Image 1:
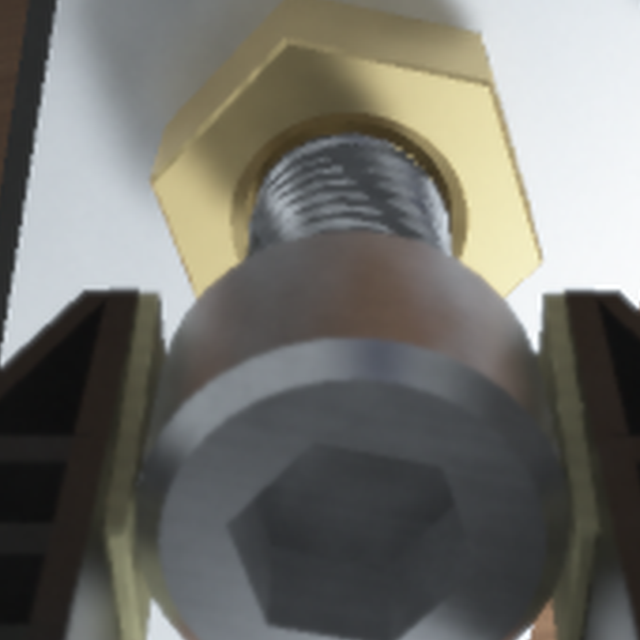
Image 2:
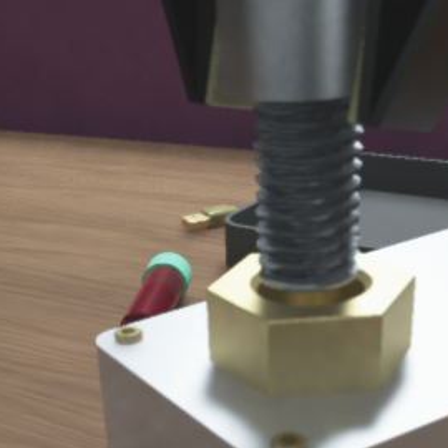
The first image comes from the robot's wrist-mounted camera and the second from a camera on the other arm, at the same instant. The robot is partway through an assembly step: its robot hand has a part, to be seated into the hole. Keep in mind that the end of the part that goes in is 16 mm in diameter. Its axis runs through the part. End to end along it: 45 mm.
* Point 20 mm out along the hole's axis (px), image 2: (312, 155)
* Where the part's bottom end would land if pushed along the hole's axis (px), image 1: (348, 213)
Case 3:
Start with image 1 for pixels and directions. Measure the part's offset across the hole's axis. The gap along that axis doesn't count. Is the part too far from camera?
No
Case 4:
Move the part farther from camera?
Yes
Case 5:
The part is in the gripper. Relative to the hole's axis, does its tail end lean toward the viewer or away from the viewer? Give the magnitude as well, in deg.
Toward, 1°
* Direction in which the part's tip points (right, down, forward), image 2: [0.09, 0.87, 0.48]
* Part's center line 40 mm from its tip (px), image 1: (352, 499)
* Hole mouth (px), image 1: (349, 223)
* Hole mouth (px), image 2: (310, 281)
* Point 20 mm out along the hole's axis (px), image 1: (348, 341)
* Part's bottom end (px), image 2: (307, 275)
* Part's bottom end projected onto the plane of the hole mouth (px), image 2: (307, 283)
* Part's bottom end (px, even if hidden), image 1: (348, 220)
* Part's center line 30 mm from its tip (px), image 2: (307, 77)
